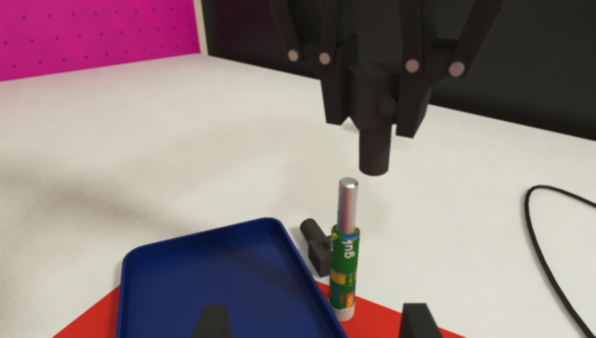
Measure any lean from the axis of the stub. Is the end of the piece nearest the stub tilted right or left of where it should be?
right
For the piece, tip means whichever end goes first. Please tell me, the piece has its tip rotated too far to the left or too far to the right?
Too far to the right.
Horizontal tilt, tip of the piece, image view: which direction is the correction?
Left
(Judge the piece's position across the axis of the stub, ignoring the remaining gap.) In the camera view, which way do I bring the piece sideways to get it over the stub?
To the left
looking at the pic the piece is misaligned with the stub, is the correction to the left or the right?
to the left
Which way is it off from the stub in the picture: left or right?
Right
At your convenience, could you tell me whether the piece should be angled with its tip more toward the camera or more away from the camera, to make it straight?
Toward
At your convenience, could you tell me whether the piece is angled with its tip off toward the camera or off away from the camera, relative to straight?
Away
